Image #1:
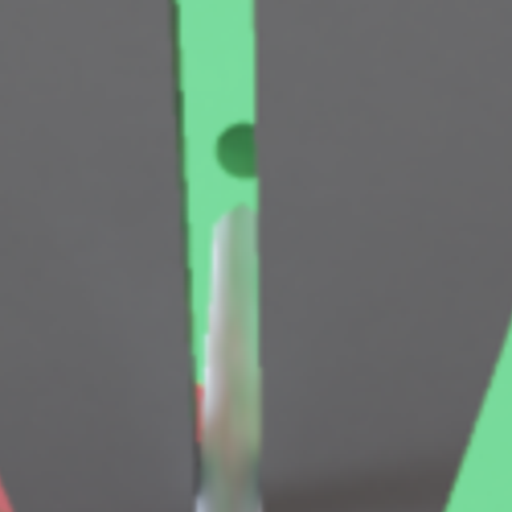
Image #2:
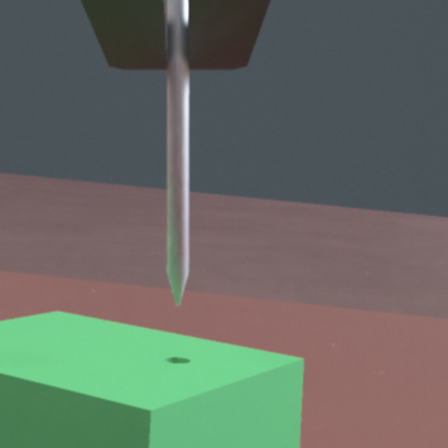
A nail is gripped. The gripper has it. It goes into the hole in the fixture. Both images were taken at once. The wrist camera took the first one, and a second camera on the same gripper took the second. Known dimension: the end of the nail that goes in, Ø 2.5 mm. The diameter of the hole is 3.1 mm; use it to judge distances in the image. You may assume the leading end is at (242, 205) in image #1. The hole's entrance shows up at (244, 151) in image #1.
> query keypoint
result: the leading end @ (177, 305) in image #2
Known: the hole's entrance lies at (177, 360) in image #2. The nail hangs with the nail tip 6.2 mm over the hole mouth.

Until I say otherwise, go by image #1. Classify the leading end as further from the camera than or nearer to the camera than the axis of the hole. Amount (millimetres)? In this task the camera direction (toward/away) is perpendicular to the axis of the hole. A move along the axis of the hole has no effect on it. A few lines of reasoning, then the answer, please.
Image #1: leading end at (242, 205), hole at (244, 151)
Image #2: leading end at (177, 305), hole at (177, 360)
Let g be the gap along the axis, d the offset away from image #1's camera, and s the offset to the right in image #1
s ≈ 0.4 mm
In image #1 it looks 2.6 mm out along the axis: 0.37 g + 0.93 d = 2.6
In image #2 it looks 6.1 mm out along the axis: 0.98 g + 0.22 d + 0.04 s = 6.1
Solving: g = 6.1 mm, d = 0.4 mm
Answer: Further, 0.4 mm

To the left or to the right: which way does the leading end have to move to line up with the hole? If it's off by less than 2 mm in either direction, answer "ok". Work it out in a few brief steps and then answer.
Leading end at (242, 205), hole at (244, 151)
Gap along the axis ≈ 6.2 mm
Pushed straight in, it lands at (251, 158)
Its miss has a component of 7.5 px to the right
Scale that way ≈ 19.87 px/mm
Offset = 7.5 / 19.87 = 0.4 mm
Answer: ok

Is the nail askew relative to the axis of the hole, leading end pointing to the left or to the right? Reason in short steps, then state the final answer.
Leading end at (242, 205)
30 mm back along its center line: (230, 485)
If it were straight, that would be at (188, 494)
The difference has a component of 39.1 px to the right
At about 25.28 px/mm, that's 39.1 / 25.28 = 1.5 mm
Its rear end leans asin(1.5 / 30) = 3° that way, so its leading end points to the left
Answer: Left

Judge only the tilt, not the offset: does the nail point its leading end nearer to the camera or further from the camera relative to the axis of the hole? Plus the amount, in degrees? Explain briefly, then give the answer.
Leading end at (242, 205)
30 mm back along its center line: (230, 485)
If it were straight, that would be at (188, 494)
The difference has a component of 16.5 px nearer to the camera
At about 22.47 px/mm, that's 16.5 / 22.47 = 0.7 mm
Its rear end leans asin(0.7 / 30) = 1° that way, so its leading end points further from the camera
Answer: Further, 1°

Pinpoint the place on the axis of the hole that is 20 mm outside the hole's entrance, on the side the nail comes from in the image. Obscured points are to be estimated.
(213, 316)

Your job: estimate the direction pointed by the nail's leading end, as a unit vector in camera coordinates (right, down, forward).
[0.00, -0.48, 0.88]

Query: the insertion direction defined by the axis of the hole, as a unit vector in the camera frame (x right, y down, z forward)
[0.06, -0.49, 0.87]

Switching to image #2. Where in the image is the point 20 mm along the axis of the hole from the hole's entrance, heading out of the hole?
(187, 185)

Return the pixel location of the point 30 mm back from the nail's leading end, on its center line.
(178, 45)

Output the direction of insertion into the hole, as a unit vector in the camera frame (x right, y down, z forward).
[-0.06, 1.00, -0.06]

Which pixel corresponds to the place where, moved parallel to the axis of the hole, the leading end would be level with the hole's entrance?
(174, 359)

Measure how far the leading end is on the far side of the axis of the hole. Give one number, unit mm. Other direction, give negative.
0.4

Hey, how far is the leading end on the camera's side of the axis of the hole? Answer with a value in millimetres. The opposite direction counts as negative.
-0.4
